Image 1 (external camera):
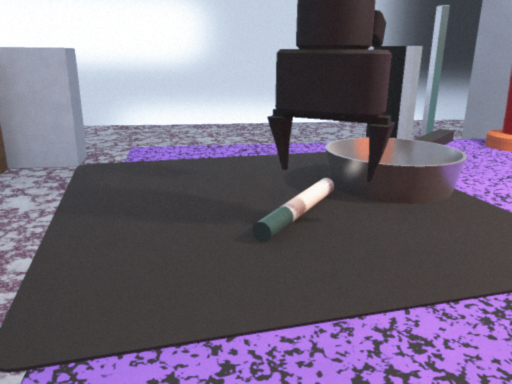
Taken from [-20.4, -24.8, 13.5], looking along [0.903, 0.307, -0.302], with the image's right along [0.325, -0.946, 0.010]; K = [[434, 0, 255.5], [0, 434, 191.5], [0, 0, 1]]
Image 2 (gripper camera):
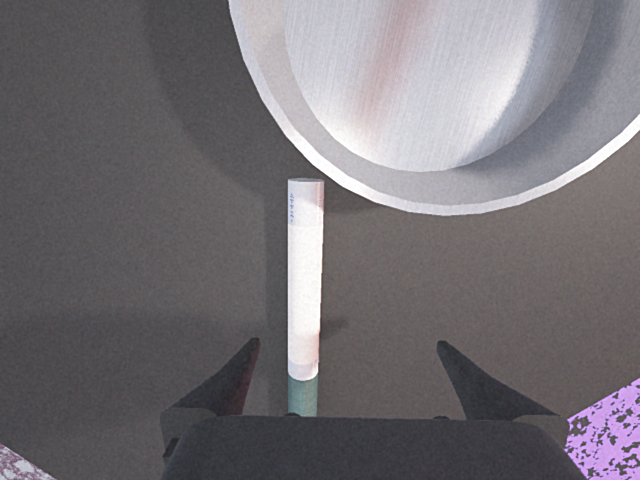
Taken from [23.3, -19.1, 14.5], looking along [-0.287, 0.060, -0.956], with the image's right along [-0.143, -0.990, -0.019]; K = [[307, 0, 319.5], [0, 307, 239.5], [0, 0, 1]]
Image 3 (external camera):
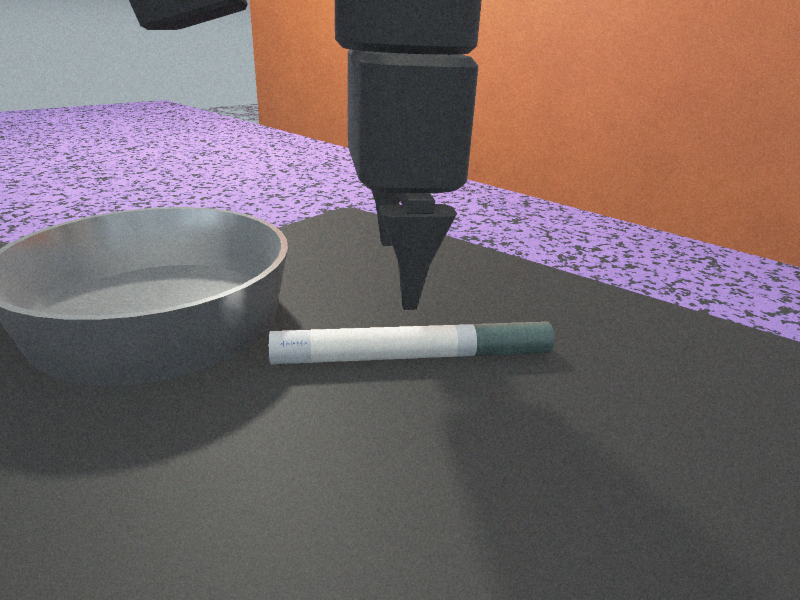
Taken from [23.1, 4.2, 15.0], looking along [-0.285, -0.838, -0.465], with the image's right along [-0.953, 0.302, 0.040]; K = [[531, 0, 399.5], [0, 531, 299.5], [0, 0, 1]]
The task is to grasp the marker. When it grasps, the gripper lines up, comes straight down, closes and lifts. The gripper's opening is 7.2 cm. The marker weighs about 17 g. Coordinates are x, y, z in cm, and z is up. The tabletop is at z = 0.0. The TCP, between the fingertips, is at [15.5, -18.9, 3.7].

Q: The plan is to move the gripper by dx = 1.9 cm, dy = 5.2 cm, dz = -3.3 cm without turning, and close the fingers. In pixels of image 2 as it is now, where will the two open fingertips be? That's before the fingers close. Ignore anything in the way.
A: [167, 282] and [308, 284]

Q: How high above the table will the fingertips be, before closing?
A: 0.4 cm

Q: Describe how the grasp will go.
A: A finger hits the marker on the way in.
